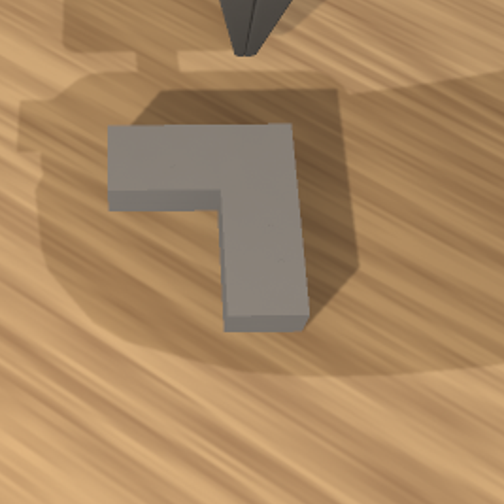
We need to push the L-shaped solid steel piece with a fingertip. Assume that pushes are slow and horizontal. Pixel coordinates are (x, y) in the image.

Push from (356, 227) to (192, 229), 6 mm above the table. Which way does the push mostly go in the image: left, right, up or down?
left

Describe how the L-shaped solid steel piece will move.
It slides, and turns clockwise by about 20° (seen from above).
